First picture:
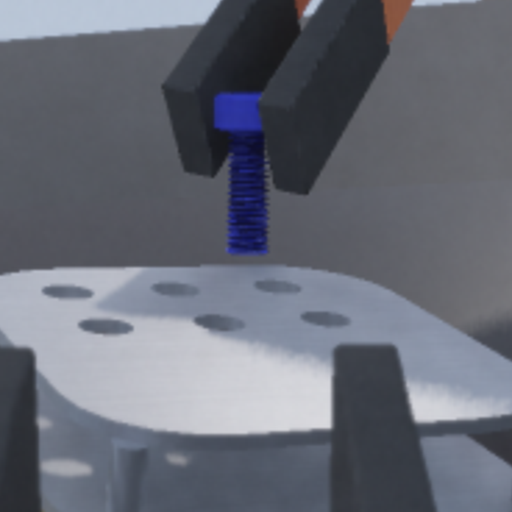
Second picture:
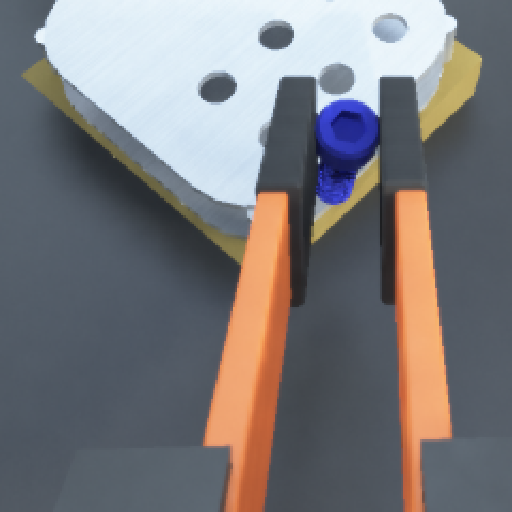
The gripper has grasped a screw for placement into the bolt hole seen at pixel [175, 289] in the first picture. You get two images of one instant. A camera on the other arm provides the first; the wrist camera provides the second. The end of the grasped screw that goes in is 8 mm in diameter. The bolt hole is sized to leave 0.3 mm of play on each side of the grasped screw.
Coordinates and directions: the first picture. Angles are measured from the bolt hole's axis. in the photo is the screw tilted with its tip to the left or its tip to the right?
right
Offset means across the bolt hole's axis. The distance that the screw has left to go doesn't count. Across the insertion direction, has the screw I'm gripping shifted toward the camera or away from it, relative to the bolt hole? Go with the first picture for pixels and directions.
It has shifted away from the camera.
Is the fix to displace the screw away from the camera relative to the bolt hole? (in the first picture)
No
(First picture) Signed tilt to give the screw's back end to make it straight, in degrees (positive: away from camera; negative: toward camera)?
-7°
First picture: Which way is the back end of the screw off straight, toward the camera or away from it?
Away from the camera, by 7°.
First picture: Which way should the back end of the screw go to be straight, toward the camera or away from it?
Toward the camera, by 7°.
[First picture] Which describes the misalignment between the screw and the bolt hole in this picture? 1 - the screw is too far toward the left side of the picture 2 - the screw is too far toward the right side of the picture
2
